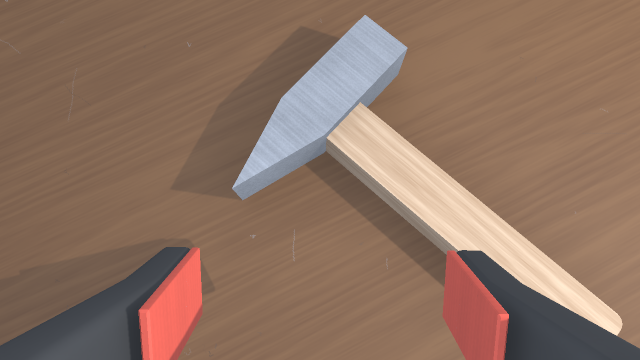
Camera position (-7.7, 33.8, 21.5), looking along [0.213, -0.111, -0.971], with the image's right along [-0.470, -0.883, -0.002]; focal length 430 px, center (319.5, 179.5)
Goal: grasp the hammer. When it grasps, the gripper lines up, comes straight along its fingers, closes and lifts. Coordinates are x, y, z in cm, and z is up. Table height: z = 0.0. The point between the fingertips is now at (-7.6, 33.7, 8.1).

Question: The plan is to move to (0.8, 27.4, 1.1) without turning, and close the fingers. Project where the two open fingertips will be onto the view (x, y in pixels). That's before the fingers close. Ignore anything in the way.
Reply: (281, 77) and (423, 78)

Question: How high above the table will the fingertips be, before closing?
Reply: 1.1 cm

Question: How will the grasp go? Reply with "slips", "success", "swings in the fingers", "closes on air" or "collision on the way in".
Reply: success

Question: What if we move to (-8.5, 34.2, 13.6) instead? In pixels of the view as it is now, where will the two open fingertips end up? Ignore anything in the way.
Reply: (107, 338) and (533, 343)

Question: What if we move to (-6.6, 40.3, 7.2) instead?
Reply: (3, 353) and (240, 356)

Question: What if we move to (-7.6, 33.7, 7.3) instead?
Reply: (207, 281) and (438, 283)

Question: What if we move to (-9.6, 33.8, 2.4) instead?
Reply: (254, 327) and (429, 329)

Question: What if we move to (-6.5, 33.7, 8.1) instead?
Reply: (186, 247) and (424, 250)

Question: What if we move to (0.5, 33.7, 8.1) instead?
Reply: (104, 67) and (318, 69)
